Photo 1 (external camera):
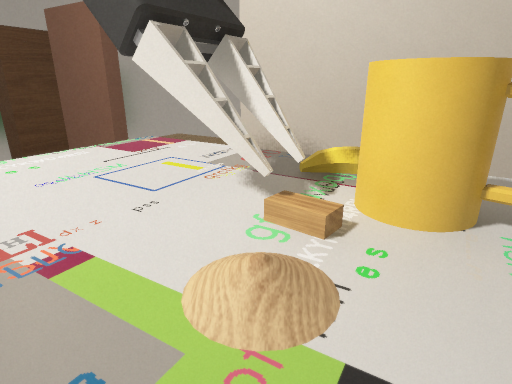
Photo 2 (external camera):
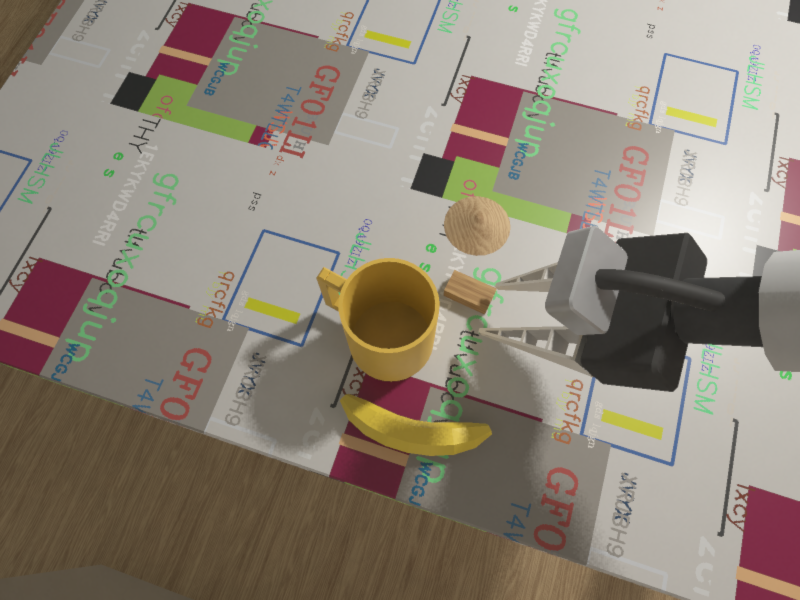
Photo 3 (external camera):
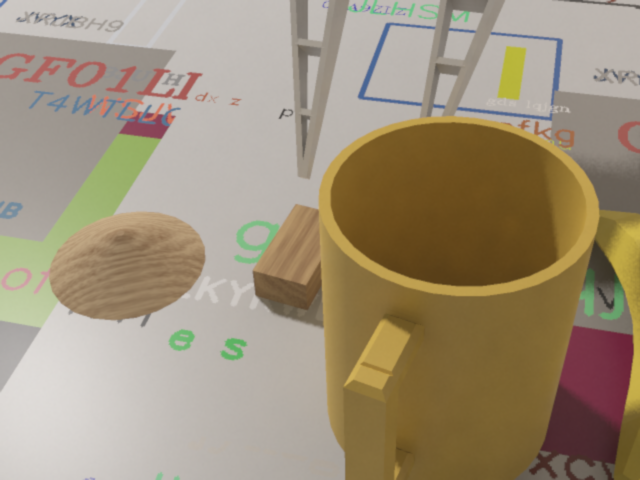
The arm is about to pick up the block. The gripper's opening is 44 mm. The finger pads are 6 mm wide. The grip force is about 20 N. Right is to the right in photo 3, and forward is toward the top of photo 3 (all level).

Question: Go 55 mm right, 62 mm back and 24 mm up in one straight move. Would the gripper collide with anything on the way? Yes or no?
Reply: Yes
